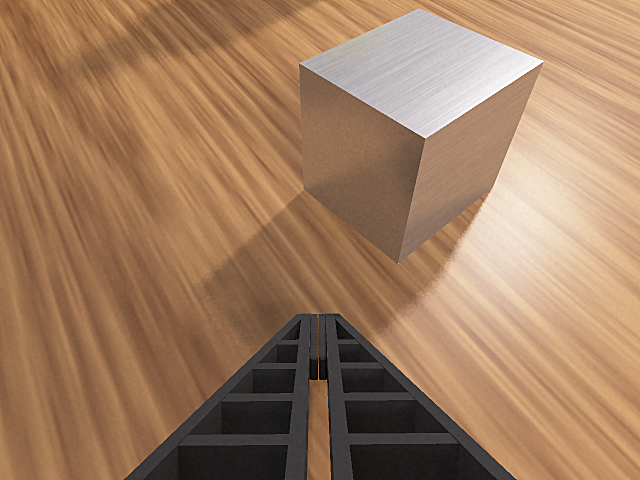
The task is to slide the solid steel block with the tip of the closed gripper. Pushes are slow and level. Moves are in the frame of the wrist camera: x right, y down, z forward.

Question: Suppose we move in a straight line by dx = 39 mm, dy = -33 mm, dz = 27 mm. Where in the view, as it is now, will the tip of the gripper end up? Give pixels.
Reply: [429, 215]

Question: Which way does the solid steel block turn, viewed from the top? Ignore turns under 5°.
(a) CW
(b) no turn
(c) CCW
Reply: c

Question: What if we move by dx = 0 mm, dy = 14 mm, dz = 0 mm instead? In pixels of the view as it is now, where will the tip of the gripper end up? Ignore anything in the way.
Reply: [318, 369]

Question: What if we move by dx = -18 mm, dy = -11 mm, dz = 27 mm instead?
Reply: [268, 278]

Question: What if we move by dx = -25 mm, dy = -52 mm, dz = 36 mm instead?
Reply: [250, 165]
